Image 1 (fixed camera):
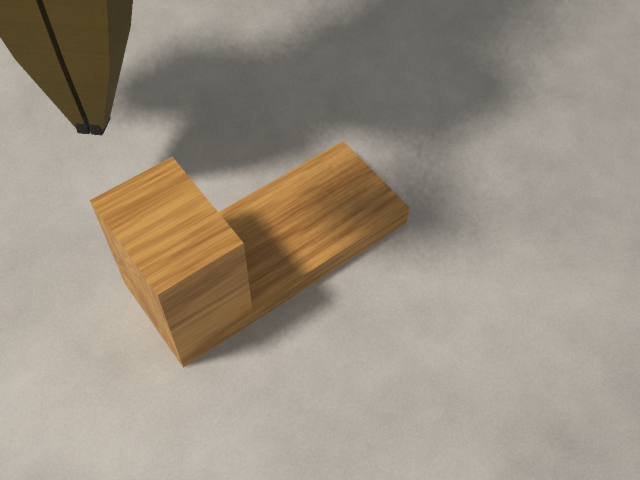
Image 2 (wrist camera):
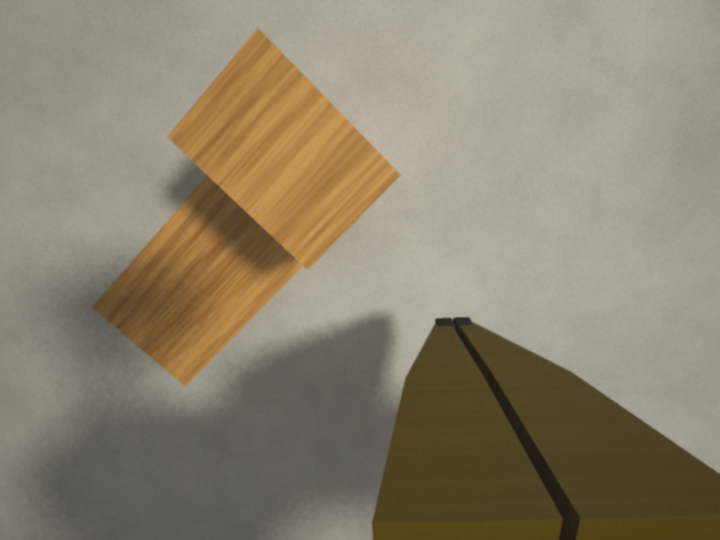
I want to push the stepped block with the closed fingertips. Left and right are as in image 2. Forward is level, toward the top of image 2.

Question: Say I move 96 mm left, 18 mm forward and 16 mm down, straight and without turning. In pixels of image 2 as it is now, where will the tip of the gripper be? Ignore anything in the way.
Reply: (146, 261)

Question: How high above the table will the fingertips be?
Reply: 25 mm

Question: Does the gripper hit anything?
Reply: No

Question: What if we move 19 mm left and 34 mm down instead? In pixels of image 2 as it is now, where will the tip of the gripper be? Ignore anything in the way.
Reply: (383, 300)

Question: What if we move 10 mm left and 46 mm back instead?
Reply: (413, 472)

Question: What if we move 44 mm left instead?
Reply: (302, 332)

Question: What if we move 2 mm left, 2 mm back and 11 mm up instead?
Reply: (451, 354)
